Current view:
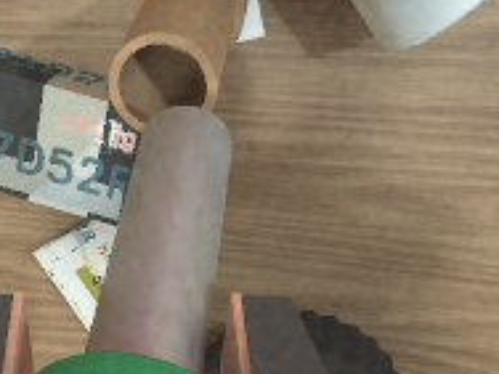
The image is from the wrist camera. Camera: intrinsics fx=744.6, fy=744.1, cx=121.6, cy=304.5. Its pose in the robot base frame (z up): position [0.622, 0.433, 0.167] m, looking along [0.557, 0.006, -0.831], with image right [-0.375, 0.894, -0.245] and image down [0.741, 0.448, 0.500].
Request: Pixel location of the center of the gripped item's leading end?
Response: (186, 144)
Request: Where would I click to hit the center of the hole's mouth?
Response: (162, 87)
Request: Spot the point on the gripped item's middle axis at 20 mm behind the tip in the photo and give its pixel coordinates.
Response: (168, 234)
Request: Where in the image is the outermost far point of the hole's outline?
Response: (150, 126)
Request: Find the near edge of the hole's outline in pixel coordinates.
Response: (174, 45)
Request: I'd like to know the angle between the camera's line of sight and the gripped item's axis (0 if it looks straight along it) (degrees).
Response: 36.7
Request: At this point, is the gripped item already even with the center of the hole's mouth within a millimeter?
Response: No
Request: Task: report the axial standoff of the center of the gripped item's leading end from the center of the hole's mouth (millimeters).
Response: 12.4
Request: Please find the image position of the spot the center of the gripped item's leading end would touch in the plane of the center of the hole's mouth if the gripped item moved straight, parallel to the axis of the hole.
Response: (196, 108)
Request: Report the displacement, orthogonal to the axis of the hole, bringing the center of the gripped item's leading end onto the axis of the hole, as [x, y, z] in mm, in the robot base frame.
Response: [-0.8, -6.4, 0.8]
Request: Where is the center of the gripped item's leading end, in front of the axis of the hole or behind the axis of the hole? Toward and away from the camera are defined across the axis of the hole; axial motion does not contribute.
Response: Behind
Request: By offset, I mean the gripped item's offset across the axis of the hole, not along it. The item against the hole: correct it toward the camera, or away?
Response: toward the camera
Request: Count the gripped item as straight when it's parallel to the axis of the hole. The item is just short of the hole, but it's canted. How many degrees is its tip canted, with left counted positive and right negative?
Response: +2.9°
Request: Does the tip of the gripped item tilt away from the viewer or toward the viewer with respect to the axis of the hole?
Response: Toward
